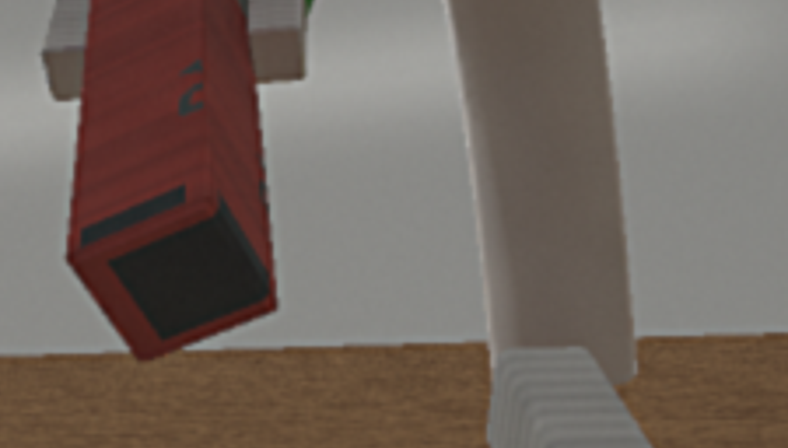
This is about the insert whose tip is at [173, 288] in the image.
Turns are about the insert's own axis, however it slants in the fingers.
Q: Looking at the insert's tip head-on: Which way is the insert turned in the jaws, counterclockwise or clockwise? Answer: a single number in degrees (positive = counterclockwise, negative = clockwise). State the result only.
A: 19

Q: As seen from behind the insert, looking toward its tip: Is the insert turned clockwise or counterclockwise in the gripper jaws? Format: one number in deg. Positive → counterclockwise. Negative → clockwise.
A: -19

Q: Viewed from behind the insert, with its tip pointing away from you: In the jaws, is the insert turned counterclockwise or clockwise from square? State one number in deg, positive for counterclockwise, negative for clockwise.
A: -19

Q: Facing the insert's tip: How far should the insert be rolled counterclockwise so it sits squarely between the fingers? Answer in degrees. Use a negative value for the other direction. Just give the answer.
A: -19
